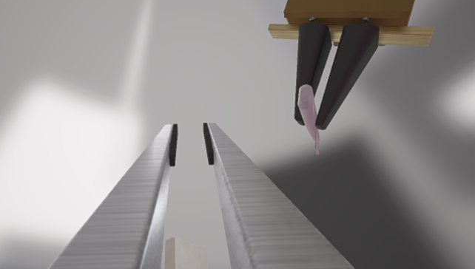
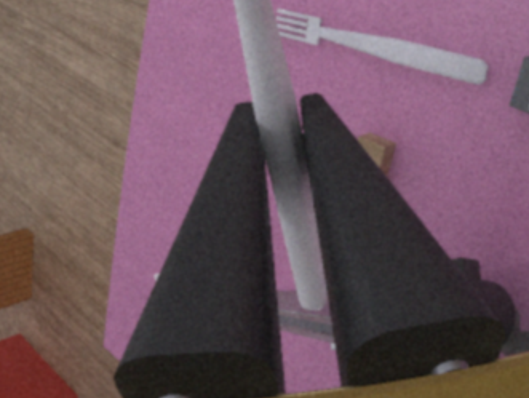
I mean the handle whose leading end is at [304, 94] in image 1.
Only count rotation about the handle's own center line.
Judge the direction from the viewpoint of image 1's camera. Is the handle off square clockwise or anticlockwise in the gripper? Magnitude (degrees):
anticlockwise, 12.0°
